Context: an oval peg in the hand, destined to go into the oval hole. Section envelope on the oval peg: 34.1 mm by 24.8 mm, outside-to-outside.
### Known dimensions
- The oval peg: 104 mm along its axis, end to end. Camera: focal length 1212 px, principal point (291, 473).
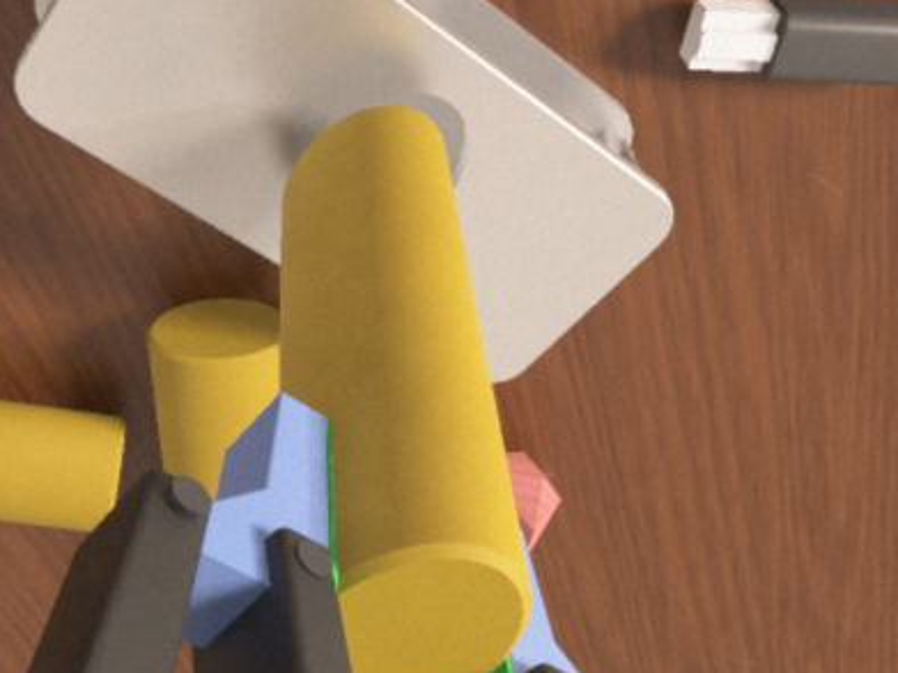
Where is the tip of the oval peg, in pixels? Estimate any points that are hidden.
(361, 185)
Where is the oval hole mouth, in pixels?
(387, 174)
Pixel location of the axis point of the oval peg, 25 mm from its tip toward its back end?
(368, 263)
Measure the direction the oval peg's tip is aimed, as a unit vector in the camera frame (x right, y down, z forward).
[0.00, -0.67, 0.74]
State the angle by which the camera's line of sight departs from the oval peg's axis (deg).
29
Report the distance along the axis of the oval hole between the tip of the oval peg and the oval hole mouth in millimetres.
11 mm
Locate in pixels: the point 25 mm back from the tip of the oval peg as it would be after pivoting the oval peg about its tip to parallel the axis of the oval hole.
(374, 266)
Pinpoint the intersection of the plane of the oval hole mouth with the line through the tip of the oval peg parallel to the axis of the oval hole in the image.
(356, 153)
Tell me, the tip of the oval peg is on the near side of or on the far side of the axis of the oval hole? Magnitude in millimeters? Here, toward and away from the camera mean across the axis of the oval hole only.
5 mm to the near side
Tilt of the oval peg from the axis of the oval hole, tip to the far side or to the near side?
Far side
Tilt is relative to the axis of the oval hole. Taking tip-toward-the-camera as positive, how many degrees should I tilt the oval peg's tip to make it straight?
2 degrees
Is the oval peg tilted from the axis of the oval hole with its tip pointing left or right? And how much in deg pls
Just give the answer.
2° right
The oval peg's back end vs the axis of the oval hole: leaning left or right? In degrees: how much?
2° left
